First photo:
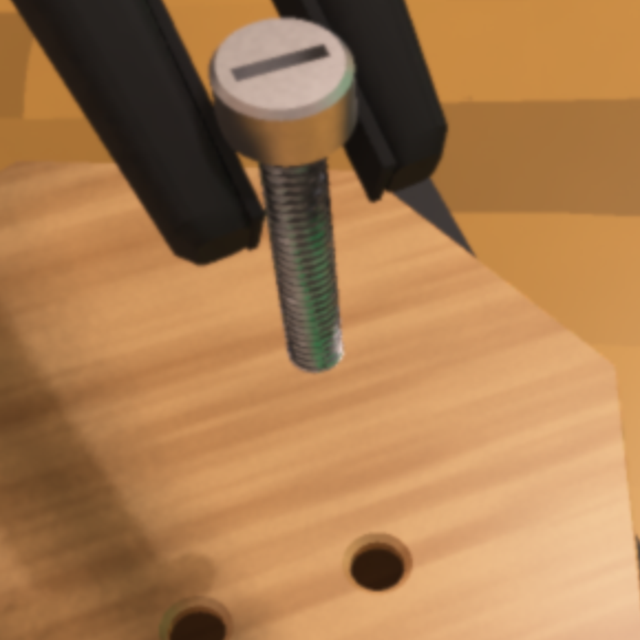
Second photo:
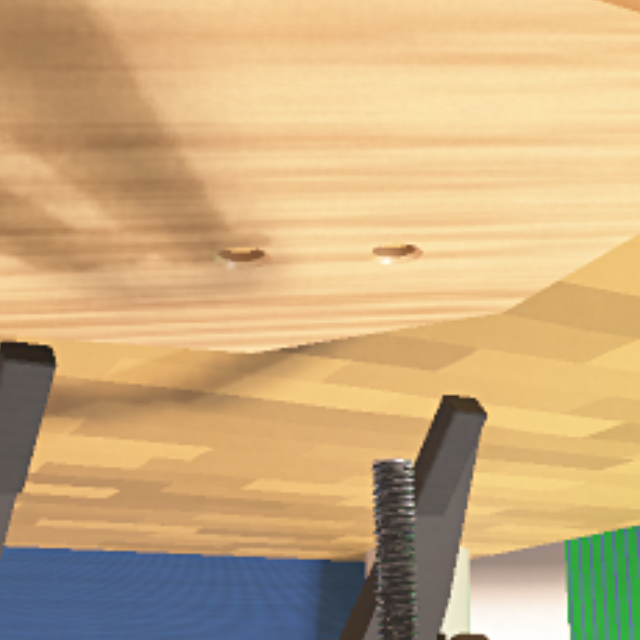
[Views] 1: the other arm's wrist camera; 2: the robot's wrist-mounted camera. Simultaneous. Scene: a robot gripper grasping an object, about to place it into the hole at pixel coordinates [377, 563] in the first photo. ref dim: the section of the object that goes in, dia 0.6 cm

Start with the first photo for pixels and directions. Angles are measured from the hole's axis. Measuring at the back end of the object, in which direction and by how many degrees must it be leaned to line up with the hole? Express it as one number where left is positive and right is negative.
-2°

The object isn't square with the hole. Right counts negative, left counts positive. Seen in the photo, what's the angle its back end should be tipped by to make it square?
-2°

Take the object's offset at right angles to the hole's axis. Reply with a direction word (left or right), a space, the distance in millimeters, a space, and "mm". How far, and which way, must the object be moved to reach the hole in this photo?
right 6 mm

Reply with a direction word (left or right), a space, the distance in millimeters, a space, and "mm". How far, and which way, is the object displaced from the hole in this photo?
left 6 mm

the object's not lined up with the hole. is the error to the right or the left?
to the left

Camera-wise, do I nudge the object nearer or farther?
nearer
